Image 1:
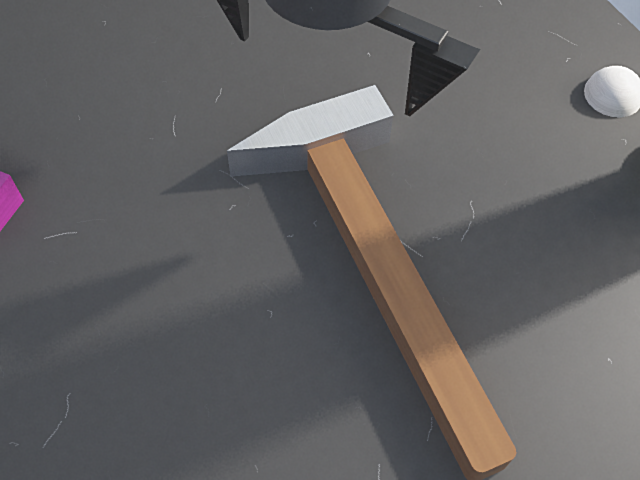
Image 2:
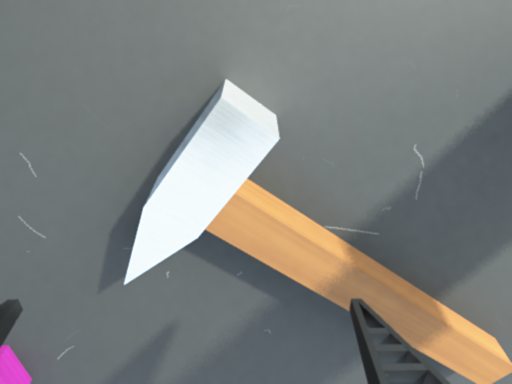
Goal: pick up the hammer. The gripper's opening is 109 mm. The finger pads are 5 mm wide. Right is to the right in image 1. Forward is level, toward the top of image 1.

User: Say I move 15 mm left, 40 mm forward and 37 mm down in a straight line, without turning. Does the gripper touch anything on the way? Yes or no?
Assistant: No
